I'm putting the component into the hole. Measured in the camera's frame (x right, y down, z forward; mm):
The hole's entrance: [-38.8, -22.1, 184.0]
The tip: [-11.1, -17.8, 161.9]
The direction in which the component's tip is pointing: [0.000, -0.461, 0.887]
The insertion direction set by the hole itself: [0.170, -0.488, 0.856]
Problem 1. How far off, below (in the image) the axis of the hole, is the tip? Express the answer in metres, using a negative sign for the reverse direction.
-0.0073
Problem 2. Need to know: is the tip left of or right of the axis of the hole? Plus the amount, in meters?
right, 0.0309 m
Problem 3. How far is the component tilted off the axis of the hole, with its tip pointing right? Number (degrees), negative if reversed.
-10
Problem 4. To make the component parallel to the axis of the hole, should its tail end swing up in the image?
no
